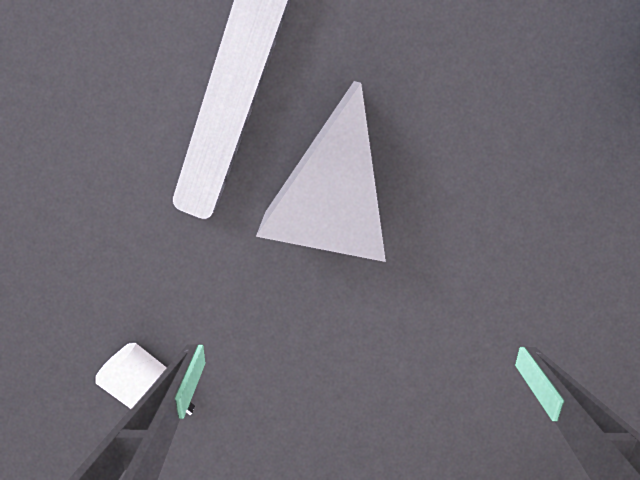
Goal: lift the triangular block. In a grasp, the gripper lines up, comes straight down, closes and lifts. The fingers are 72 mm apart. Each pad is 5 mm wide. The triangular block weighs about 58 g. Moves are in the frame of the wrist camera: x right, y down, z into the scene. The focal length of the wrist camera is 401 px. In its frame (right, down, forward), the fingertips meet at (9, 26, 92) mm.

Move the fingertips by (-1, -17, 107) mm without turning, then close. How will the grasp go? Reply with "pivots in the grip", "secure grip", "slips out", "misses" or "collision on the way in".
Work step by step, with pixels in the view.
Open fingertips: (264, 257) and (409, 258)
Their height above the table: 10 mm
Way in: clear.
Between the pads: nothing. They close 6 mm to the side of it.
Answer: misses

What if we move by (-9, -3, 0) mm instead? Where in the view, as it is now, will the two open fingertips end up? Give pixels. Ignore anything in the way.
(164, 339) and (477, 341)

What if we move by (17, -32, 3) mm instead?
(280, 215) and (583, 218)

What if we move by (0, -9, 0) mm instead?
(204, 313) and (517, 315)

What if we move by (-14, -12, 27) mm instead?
(183, 288) and (424, 290)

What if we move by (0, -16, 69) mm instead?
(254, 264) and (432, 265)
